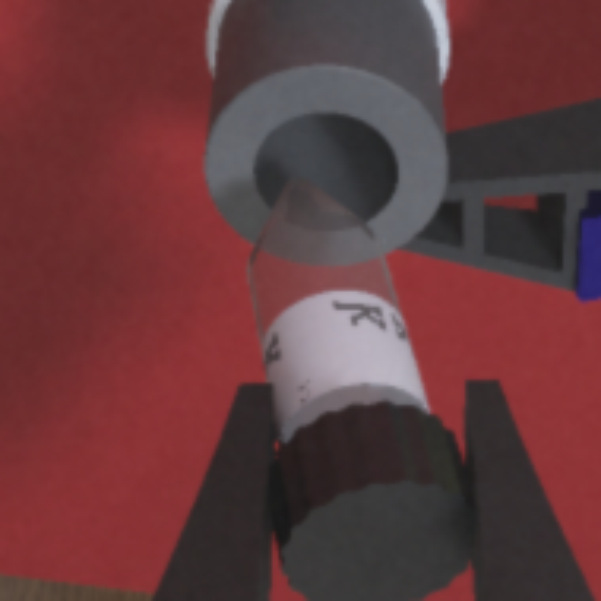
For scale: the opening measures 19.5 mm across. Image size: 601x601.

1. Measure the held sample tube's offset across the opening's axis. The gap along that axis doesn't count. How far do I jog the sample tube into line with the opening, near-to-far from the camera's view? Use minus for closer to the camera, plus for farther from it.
-2.6 mm
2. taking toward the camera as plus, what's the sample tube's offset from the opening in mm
-2.6 mm
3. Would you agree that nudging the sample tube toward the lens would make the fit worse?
No
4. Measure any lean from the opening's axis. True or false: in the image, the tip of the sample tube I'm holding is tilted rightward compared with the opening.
False
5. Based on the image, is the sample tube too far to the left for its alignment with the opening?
Yes
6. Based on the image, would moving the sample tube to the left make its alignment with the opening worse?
Yes
